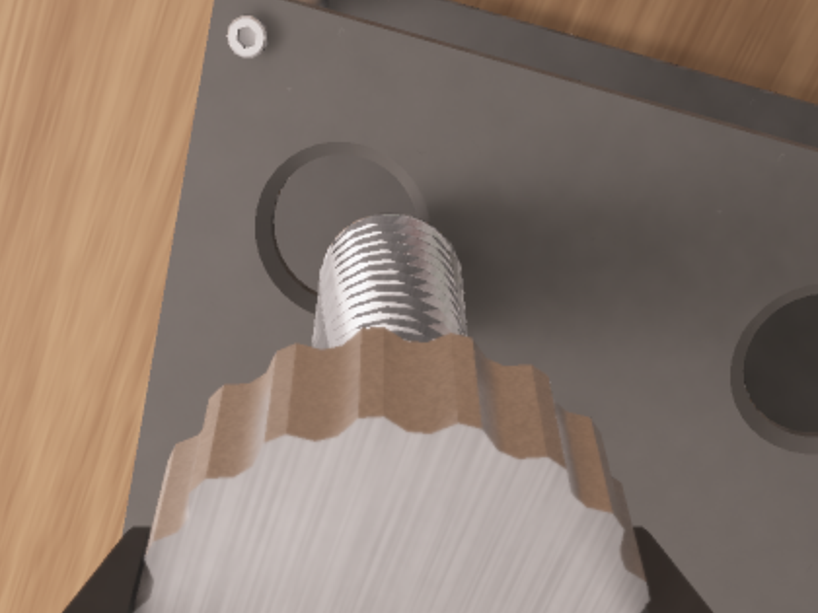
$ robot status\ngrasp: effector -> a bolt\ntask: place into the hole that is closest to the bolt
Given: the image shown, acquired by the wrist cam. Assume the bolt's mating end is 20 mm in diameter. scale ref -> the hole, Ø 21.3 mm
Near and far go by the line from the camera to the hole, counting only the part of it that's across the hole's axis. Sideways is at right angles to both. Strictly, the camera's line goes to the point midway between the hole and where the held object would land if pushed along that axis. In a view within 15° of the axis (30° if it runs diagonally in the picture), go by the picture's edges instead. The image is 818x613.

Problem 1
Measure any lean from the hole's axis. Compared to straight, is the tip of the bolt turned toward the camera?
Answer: Yes
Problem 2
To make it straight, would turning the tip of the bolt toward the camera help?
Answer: No
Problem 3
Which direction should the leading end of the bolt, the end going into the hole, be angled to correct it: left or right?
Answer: right
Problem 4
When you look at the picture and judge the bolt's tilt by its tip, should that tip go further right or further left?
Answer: The tip should go further right.
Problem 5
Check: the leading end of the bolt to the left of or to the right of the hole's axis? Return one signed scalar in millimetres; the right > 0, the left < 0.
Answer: 8.8
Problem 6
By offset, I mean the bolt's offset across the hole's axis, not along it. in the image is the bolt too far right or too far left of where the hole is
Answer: too far right
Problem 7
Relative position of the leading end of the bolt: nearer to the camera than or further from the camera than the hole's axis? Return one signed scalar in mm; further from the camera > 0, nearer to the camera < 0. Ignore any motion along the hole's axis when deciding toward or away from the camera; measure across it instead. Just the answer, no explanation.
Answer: 0.3
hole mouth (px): x=342, y=233
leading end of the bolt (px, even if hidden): x=390, y=277
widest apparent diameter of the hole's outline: 153 px
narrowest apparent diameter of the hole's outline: 145 px
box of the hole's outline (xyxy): [268, 157, 416, 306]
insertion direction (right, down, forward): [0.14, -0.46, 0.88]
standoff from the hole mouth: 3.9 mm
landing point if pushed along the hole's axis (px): x=394, y=269
